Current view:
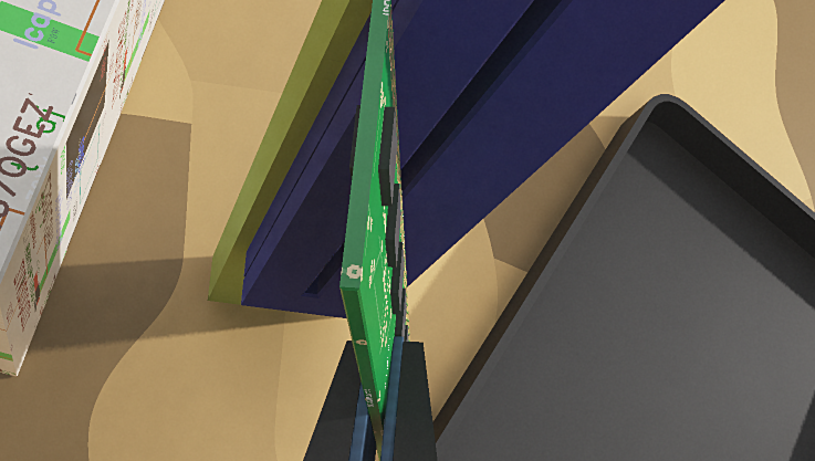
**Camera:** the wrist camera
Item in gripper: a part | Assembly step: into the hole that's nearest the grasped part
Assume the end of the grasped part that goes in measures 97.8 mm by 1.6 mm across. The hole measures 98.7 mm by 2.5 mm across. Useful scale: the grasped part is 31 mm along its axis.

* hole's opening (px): [393, 195]
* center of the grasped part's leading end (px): [398, 230]
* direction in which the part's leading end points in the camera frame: [0.05, -0.90, 0.43]
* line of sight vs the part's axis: 63°
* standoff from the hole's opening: 4.1 mm
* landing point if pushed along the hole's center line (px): [399, 205]

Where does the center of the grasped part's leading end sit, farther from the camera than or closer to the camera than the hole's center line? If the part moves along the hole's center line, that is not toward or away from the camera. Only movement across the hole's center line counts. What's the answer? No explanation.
farther

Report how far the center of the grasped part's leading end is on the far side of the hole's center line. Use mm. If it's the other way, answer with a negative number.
+3.4

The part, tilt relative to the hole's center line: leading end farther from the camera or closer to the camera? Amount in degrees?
farther, 4°

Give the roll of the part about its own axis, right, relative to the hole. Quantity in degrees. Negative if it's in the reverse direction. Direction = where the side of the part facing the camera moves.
-21

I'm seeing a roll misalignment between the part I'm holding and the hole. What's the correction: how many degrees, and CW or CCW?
21° CW

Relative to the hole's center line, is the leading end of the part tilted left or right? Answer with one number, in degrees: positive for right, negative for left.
+3

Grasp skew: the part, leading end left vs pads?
no

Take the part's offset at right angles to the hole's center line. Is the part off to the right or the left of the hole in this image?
The right
